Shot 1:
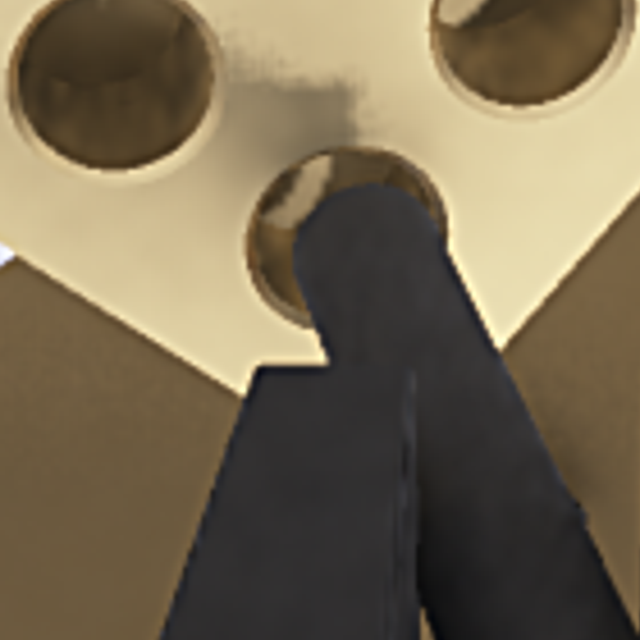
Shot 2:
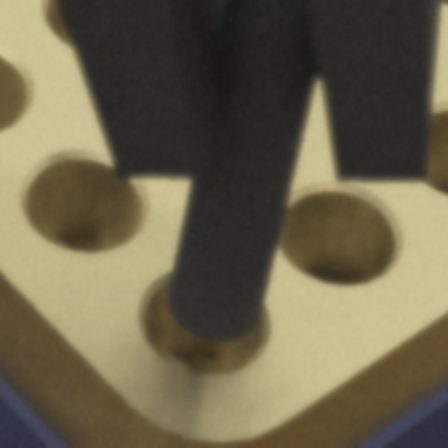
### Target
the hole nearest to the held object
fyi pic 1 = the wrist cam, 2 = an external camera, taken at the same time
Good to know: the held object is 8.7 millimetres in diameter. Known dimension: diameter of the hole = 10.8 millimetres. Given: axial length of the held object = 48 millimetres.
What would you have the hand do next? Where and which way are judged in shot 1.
It's lined up and straight, so slide it straight in.
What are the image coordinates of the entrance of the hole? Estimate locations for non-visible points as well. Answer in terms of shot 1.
(347, 242)
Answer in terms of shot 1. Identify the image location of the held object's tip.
(362, 244)
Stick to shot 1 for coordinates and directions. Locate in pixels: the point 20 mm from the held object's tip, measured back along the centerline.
(438, 417)
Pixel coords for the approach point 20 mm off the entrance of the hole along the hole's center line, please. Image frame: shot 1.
(420, 413)
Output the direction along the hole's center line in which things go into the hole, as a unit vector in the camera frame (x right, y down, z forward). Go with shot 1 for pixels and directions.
[-0.23, -0.56, 0.80]
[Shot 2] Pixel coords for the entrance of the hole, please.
(204, 320)
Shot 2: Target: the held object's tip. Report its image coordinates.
(213, 309)
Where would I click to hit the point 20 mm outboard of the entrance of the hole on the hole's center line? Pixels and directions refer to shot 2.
(233, 184)
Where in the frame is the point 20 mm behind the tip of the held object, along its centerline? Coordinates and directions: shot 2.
(243, 172)
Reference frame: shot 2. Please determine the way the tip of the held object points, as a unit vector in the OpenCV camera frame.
[-0.05, 0.68, 0.73]
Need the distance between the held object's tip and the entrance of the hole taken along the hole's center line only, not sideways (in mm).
1
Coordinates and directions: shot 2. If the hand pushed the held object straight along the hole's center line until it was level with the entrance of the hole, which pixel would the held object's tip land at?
(211, 317)
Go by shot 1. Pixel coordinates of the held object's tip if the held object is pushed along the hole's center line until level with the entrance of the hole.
(358, 234)
